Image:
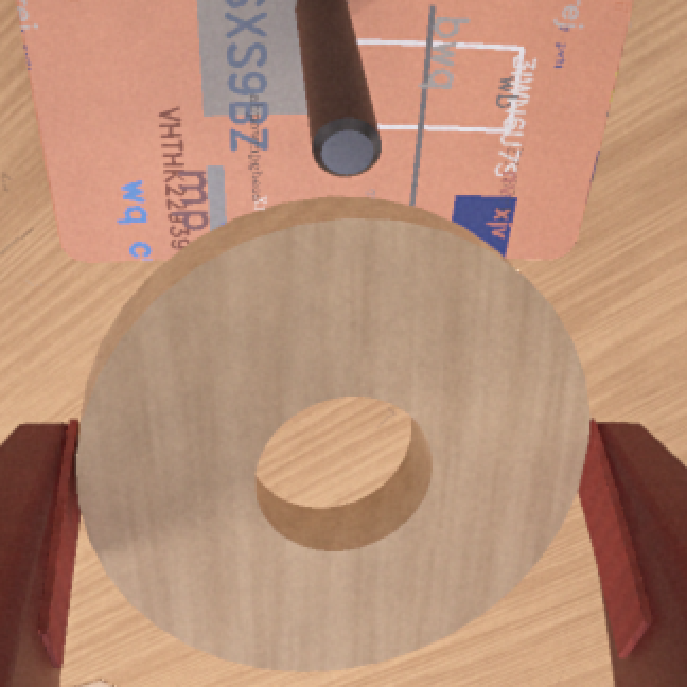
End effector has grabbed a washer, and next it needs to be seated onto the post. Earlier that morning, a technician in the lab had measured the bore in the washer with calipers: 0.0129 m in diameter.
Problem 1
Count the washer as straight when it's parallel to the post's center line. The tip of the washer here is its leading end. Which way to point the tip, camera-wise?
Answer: Toward the camera.
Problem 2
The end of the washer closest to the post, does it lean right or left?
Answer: It leans left.
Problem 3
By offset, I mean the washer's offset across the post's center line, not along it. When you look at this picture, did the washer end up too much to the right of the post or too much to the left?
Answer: left
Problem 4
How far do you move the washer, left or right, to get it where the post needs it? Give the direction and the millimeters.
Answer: 4.6 mm right
